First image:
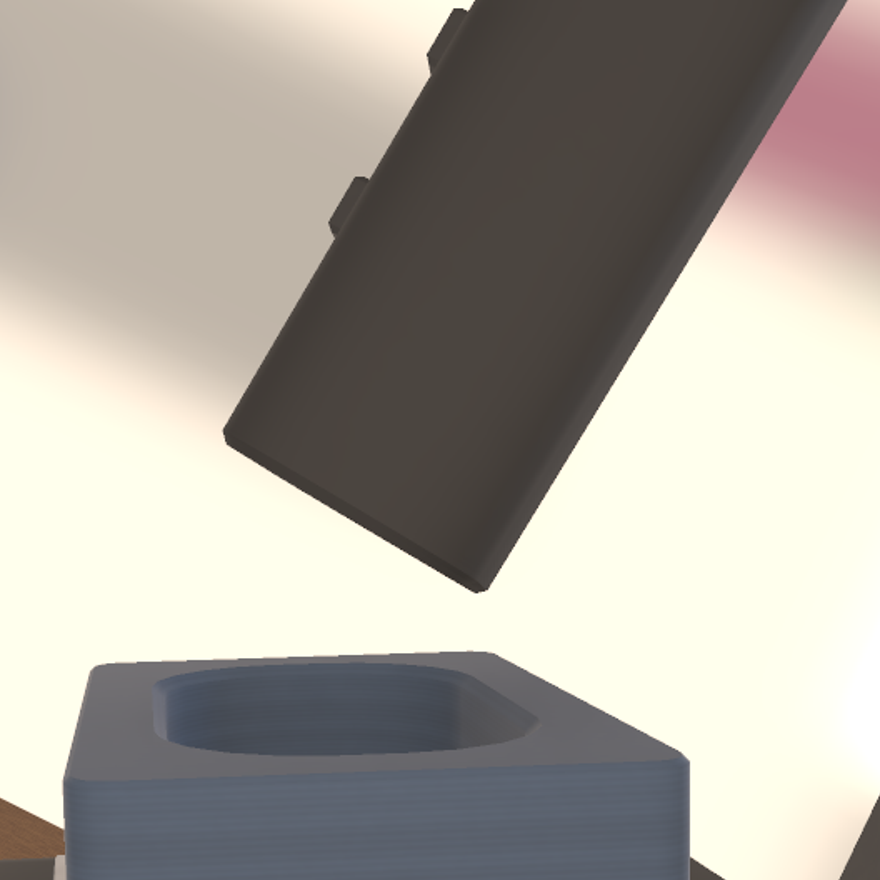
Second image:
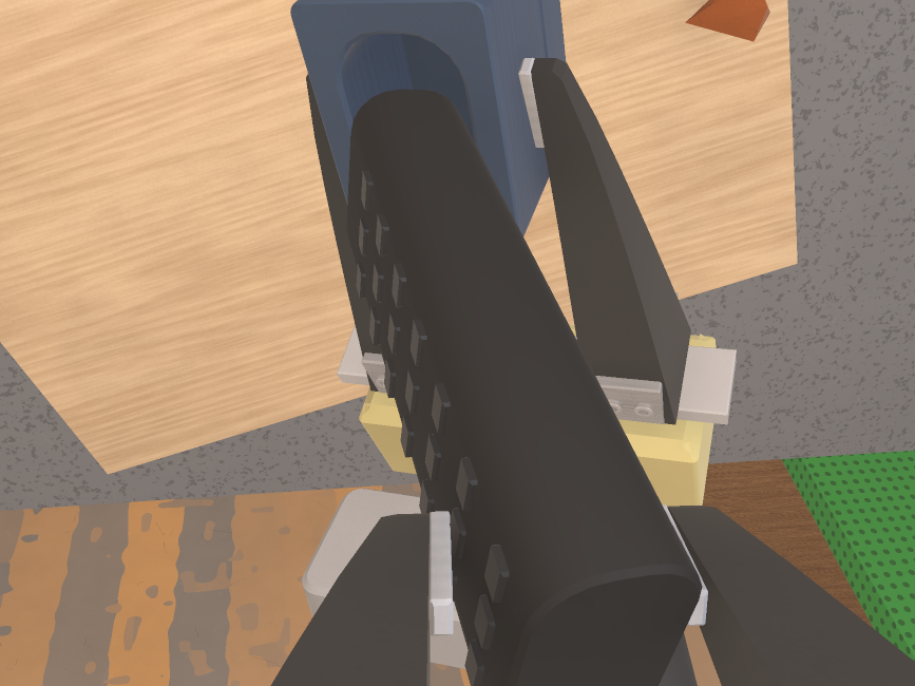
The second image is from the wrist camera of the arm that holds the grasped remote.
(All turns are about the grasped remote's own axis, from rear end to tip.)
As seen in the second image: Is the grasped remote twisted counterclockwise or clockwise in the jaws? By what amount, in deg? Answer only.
7° clockwise
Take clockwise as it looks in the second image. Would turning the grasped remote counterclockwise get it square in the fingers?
Yes
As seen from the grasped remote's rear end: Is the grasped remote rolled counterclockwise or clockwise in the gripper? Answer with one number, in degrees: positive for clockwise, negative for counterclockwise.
7
